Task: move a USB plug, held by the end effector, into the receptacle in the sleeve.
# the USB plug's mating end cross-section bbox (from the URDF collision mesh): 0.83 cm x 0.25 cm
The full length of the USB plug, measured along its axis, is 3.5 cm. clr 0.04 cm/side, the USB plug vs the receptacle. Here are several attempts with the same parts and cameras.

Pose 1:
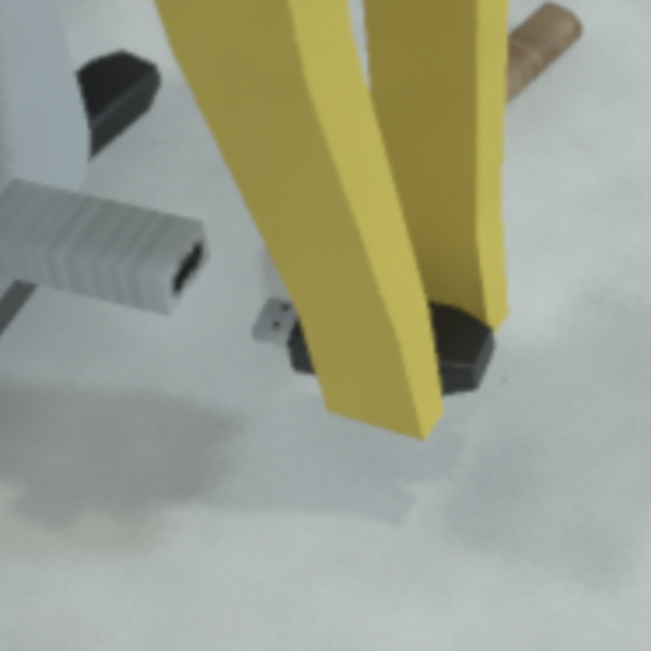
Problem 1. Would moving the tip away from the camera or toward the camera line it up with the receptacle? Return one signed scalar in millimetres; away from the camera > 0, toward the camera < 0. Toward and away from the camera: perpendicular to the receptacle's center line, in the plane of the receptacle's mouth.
-3.5
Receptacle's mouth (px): (186, 268)
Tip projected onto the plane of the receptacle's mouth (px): (188, 300)

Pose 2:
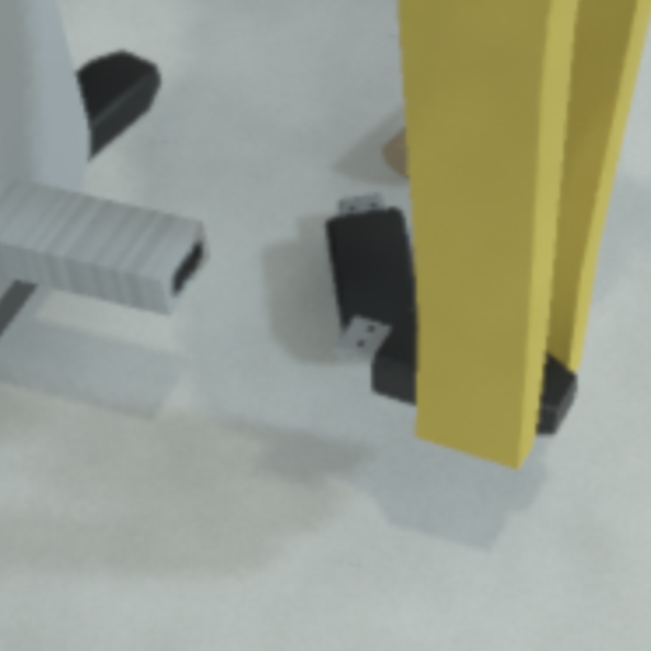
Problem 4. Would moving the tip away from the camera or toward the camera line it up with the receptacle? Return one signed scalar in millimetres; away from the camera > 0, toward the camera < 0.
-4.3
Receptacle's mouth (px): (186, 268)
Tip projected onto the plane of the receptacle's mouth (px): (191, 299)

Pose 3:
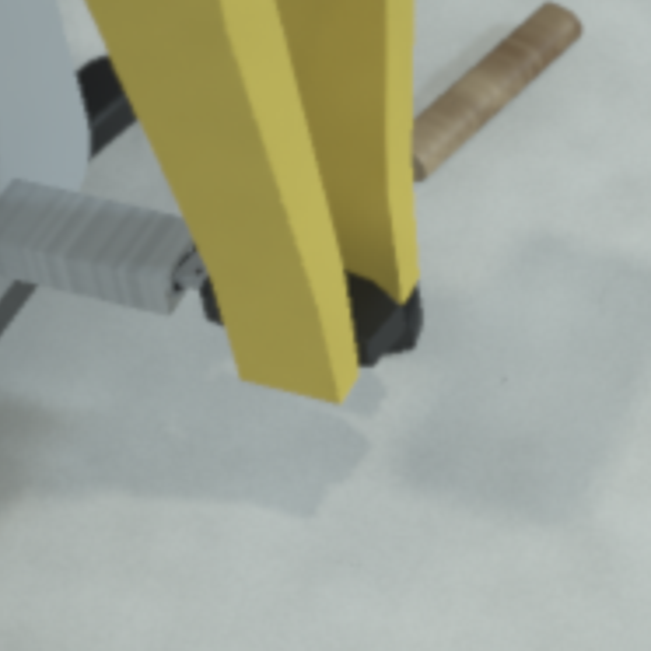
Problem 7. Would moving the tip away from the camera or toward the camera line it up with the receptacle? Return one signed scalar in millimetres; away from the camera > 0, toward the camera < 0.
1.1
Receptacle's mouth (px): (186, 268)
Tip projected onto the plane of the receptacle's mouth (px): (184, 262)

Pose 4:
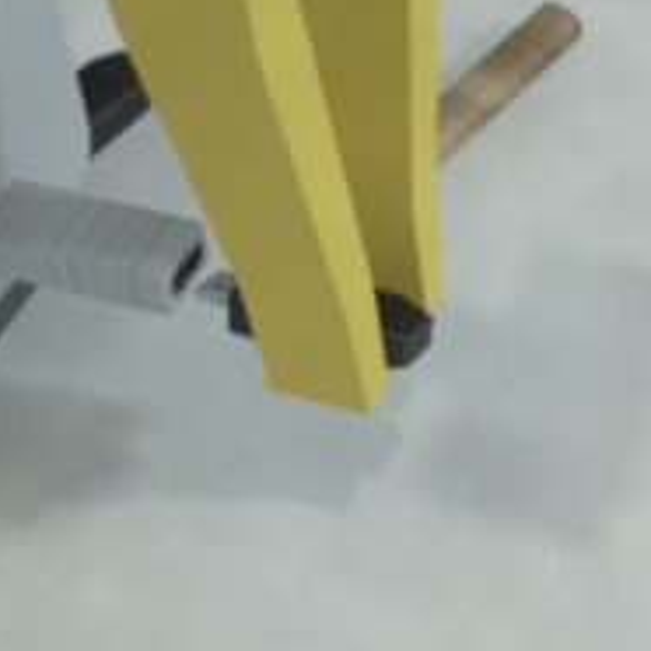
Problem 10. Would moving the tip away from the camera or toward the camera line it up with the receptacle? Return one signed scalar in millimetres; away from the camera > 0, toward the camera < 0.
-2.0
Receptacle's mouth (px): (186, 268)
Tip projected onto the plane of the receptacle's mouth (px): (189, 279)

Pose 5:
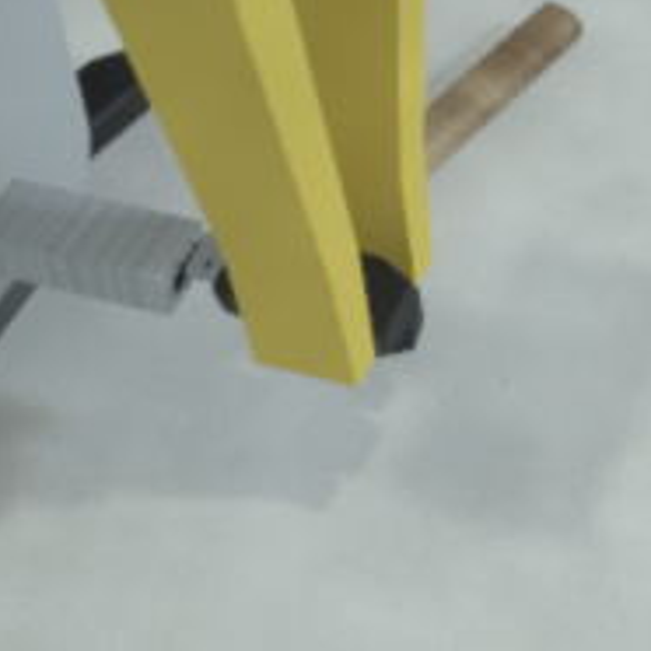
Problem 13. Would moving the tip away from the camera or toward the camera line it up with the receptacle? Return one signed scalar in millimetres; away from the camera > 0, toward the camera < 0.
2.8
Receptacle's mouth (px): (186, 268)
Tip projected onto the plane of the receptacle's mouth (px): (182, 248)
